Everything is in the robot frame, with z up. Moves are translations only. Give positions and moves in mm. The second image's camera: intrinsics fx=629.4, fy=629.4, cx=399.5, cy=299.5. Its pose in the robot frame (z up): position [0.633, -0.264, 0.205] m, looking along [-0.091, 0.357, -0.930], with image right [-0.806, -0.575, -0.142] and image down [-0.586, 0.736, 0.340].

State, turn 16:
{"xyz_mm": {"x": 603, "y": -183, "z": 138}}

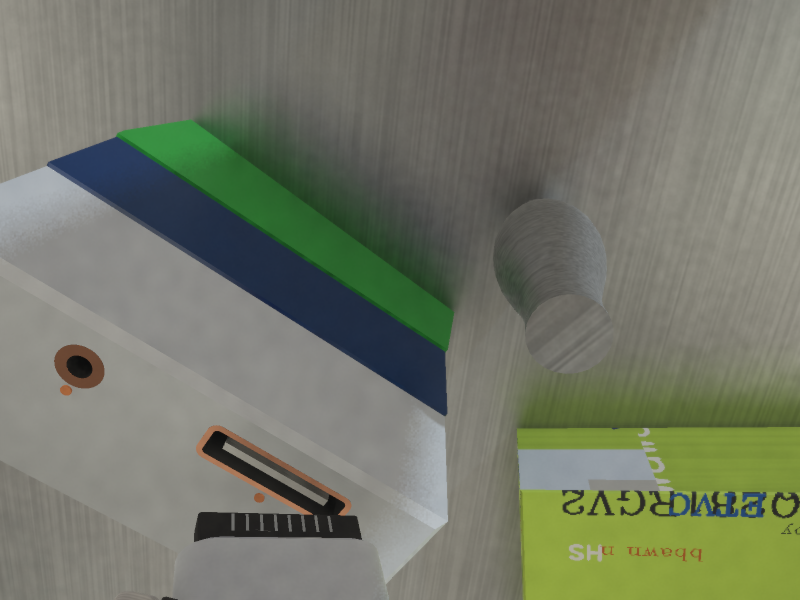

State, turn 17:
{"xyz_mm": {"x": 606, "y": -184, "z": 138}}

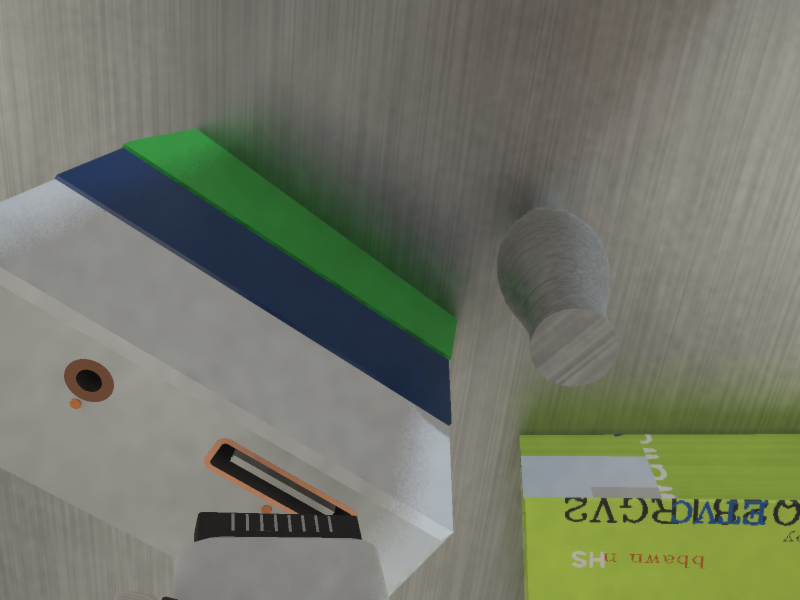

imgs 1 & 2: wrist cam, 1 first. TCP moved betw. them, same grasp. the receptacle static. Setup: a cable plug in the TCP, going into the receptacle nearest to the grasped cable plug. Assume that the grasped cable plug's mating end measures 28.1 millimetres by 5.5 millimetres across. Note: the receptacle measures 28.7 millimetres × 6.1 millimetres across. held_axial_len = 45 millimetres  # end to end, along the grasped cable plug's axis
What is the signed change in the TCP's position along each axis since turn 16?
{"x": 3, "y": -1, "z": 0}

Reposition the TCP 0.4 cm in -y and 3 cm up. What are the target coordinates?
{"x": 606, "y": -188, "z": 168}
